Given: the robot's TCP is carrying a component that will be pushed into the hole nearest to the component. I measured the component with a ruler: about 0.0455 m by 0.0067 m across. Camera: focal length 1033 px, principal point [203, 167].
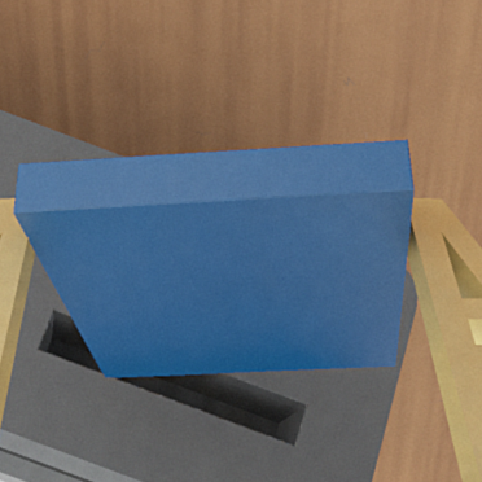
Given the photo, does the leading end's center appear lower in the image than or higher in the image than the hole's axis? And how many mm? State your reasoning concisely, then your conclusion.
Leading end at [248, 352], hole at [173, 377]
Gap along the axis ≈ 14.2 mm
Pushed straight in, it lands at [231, 370]
Its miss has a component of 8.9 px up in the image
Scale that way ≈ 5.89 px/mm
Offset = 8.9 / 5.89 = 1.5 mm
=> Higher, 1.5 mm
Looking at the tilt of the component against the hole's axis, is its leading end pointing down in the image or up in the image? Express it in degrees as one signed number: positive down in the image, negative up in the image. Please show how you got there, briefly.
Leading end at [248, 352]
50 mm back along its center line: [213, 193]
If it were straight, that would be at [333, 259]
The difference has a component of 67.6 px up in the image
At about 8.18 px/mm, that's 67.6 / 8.18 = 8.3 mm
Its rear end leans asin(8.3 / 50) = 10° that way, so its leading end points down in the image
=> 10
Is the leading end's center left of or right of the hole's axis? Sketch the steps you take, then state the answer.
Leading end at [248, 352], hole at [173, 377]
Gap along the axis ≈ 14.2 mm
Pushed straight in, it lands at [231, 370]
Its miss has a component of 58.0 px right
Scale that way ≈ 5.82 px/mm
Offset = 58.0 / 5.82 = 10.0 mm
=> Right
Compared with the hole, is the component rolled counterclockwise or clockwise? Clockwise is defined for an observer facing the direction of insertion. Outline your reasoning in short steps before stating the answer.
Across its leading end, its midline runs from [106, 358] to [393, 346]
Matched to the hole, that would run from [116, 316] to [390, 391]
So it's rolled about 18° counterclockwise
=> Counterclockwise
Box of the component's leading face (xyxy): [105, 326, 395, 378]
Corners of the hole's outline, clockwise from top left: [54, 309], [306, 404], [295, 445], [38, 349]
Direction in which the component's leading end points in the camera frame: [0.12, 0.53, 0.84]
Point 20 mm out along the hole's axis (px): [191, 352]
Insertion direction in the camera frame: [-0.16, 0.38, 0.91]
